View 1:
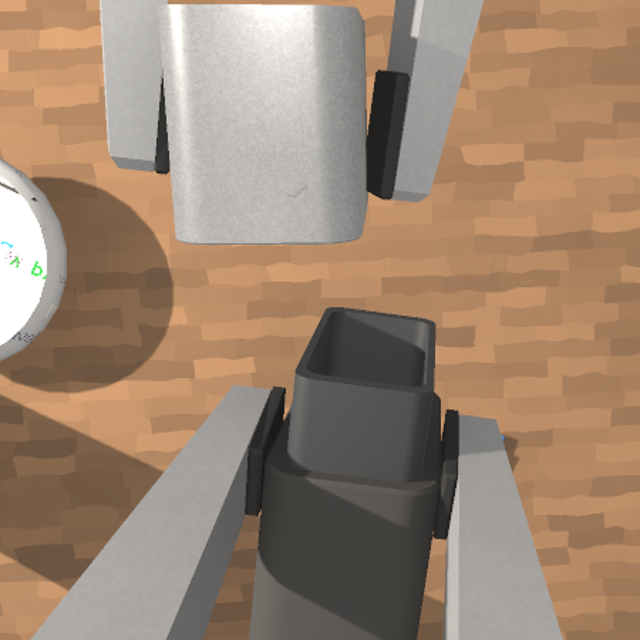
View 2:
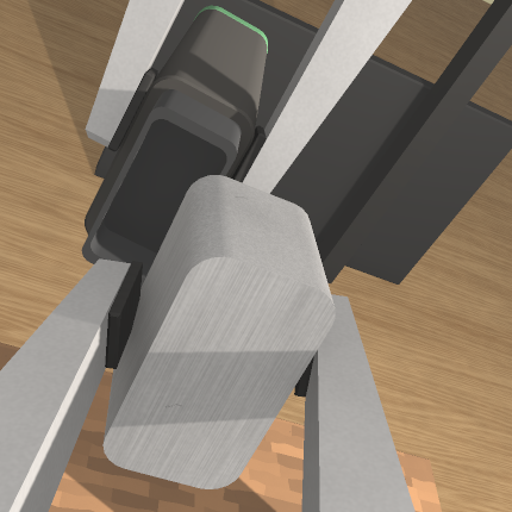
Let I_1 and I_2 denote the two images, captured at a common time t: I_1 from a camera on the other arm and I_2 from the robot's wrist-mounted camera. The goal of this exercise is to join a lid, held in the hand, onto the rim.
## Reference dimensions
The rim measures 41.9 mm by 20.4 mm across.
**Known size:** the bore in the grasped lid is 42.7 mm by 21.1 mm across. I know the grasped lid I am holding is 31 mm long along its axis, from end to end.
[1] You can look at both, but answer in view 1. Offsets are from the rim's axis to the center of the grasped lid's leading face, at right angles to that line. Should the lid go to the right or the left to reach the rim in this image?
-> The right

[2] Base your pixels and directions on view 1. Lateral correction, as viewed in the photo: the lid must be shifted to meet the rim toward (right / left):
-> Right

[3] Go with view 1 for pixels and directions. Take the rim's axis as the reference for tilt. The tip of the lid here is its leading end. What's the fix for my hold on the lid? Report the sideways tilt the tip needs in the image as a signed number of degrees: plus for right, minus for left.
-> -8°

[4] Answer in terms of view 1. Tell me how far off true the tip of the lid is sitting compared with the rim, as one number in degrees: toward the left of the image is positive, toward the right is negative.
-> -8°

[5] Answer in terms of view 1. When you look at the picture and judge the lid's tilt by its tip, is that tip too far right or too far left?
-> The tip is too far right.

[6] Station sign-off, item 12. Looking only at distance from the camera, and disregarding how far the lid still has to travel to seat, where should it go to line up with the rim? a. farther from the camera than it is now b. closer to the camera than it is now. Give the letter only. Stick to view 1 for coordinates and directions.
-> b
